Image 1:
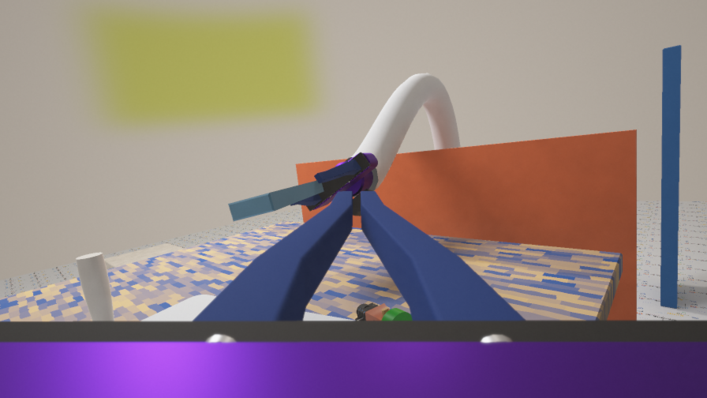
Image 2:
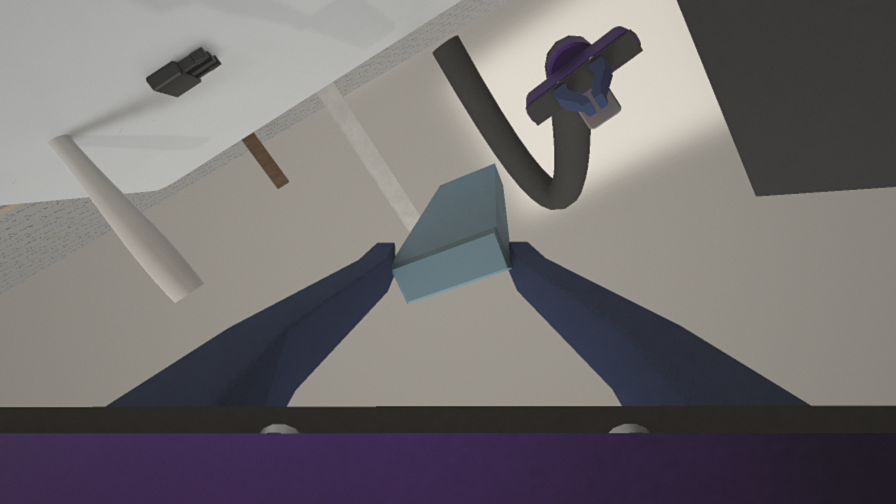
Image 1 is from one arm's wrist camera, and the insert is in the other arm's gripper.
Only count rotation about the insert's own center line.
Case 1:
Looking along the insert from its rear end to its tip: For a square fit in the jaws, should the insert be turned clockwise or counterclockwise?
Clockwise

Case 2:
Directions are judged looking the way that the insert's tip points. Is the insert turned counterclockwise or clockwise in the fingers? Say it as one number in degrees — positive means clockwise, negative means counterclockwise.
-22
